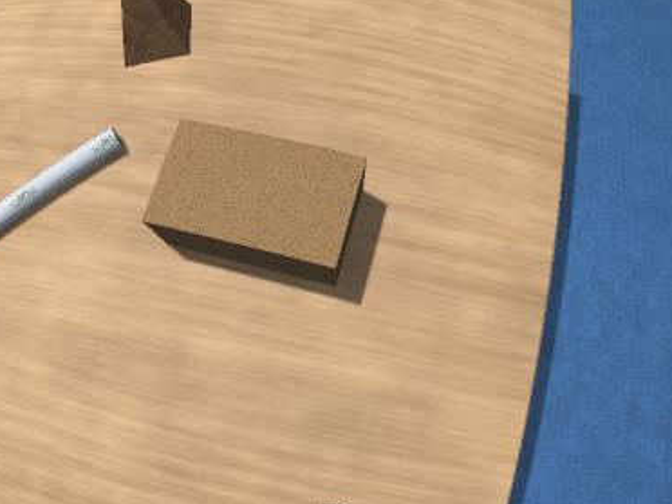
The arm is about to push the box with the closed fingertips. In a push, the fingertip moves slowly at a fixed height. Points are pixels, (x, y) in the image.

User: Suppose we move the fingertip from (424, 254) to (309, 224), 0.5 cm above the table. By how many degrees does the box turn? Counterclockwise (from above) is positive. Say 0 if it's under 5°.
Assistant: 0
